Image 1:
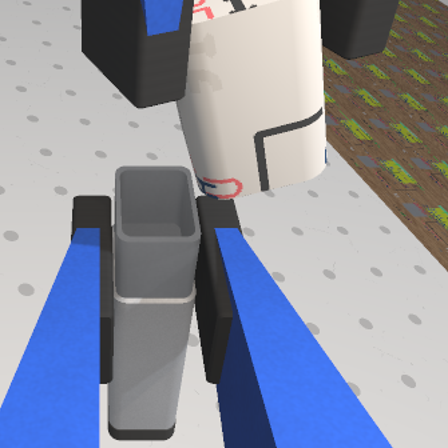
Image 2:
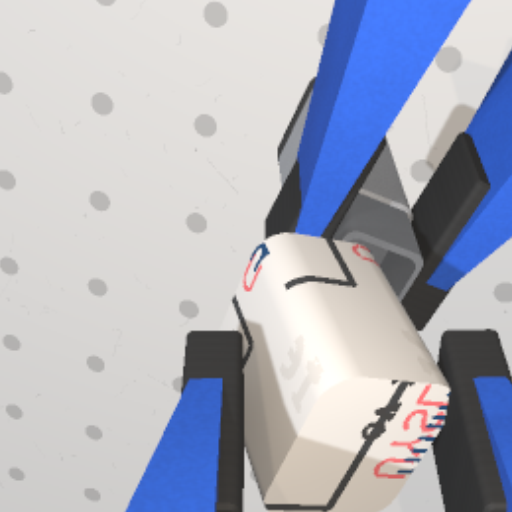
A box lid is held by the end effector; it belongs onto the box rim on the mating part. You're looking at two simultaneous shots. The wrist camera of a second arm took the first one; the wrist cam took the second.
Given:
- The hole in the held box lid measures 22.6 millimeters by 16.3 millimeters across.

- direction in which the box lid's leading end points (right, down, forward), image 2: [-0.26, -0.65, 0.71]
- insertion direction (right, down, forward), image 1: [0.00, 0.74, 0.68]
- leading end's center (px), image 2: [291, 306]
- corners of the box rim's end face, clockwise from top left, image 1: [114, 165], [189, 165], [202, 242], [117, 242]
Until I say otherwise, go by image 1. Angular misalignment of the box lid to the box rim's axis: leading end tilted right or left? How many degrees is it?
15° right
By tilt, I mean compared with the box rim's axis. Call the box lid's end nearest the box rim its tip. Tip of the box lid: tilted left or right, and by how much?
Right by 15°
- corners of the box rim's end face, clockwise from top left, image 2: [349, 227], [428, 258], [370, 351], [295, 324]
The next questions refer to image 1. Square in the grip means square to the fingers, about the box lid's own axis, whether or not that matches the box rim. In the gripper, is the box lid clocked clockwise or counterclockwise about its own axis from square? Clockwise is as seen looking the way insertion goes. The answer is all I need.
clockwise
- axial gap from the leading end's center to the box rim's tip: 16 mm
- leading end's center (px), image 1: [248, 141]
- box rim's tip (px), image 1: [155, 201]
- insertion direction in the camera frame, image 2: [-0.02, -0.58, 0.82]
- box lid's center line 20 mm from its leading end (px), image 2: [331, 395]
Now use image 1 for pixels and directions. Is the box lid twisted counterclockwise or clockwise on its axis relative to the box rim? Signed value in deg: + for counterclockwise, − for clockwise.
4
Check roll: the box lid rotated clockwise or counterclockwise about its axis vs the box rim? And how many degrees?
4° counterclockwise
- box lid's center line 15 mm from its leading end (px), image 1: [237, 67]
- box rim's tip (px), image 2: [360, 292]
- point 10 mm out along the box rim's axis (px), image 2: [367, 324]
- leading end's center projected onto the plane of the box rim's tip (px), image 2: [286, 256]
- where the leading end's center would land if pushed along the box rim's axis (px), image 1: [235, 207]
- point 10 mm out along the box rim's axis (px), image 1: [159, 160]
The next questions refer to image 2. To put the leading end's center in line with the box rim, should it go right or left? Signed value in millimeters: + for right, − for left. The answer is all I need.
12
